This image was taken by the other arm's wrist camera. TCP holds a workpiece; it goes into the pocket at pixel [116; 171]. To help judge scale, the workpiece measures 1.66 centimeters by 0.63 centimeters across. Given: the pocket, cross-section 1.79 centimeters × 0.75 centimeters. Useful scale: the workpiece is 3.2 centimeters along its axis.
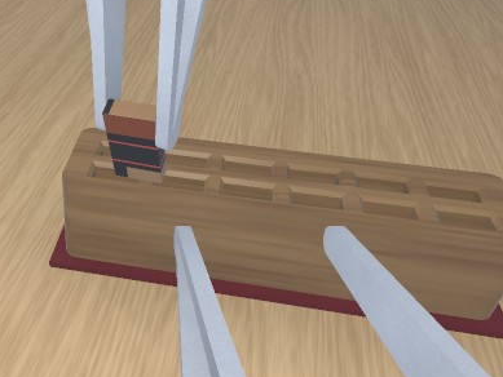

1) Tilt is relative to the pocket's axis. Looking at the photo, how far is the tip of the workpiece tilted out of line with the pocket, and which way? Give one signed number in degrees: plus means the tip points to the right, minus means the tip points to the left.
7°
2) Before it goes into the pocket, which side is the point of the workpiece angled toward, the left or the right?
It's angled toward the right.
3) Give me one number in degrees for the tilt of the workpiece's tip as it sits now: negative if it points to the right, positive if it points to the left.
-7°
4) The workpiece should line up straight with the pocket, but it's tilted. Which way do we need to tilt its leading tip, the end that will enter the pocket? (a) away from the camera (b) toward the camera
b
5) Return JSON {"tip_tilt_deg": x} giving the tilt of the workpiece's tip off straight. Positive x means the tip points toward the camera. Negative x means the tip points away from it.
{"tip_tilt_deg": -17}
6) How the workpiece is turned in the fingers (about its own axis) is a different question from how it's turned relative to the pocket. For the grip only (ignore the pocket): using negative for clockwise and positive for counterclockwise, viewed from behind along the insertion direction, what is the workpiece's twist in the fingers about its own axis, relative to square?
10°
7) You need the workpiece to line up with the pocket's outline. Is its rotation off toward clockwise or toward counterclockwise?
It's off toward clockwise.
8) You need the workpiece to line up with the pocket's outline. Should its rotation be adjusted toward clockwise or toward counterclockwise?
It should be adjusted toward counterclockwise.
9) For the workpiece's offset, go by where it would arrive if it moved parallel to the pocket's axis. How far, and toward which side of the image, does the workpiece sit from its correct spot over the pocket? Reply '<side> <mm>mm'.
right 9.1mm
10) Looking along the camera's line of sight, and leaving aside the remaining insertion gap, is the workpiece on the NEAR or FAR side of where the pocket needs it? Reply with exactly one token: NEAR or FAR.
NEAR
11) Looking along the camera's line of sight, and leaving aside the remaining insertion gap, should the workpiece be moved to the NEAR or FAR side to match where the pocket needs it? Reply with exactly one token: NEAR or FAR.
FAR
